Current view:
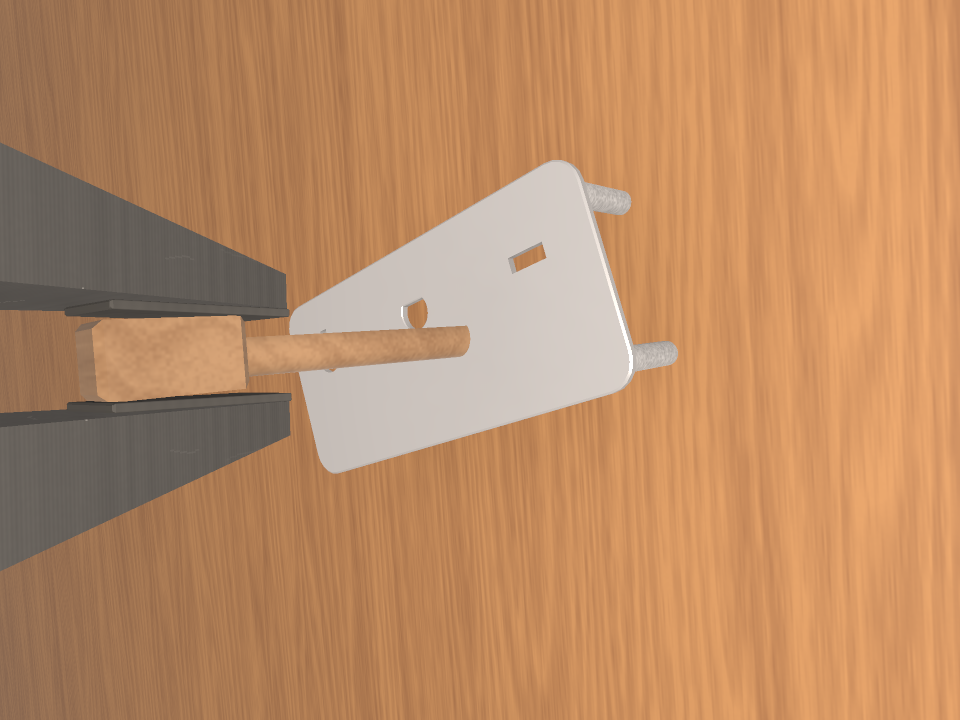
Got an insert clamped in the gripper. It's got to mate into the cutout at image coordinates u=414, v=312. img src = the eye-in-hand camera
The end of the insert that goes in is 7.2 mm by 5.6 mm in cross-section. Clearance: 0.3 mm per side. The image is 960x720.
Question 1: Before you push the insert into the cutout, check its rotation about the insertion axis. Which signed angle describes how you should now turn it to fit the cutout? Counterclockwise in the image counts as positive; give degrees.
+14°
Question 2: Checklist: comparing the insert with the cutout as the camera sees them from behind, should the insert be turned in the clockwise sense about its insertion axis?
No
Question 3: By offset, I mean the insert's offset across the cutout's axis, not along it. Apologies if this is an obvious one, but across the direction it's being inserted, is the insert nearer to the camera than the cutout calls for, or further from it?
nearer
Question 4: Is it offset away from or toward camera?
Toward
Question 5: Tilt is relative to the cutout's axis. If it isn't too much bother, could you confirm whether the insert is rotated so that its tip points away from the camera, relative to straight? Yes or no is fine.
No
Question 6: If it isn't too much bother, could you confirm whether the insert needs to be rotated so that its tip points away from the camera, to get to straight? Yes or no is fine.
Yes
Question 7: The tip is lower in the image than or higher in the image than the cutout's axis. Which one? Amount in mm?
Lower, 5.5 mm
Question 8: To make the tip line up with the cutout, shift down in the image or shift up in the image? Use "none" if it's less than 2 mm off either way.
Up
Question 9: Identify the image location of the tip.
[457, 337]
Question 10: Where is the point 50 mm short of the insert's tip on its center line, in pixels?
[178, 356]
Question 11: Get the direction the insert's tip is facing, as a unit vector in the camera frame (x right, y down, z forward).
[0.73, -0.07, 0.68]
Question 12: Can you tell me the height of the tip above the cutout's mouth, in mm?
11.4 mm
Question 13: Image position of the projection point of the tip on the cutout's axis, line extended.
[374, 313]
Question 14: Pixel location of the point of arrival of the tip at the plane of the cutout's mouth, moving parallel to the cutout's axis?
[496, 334]
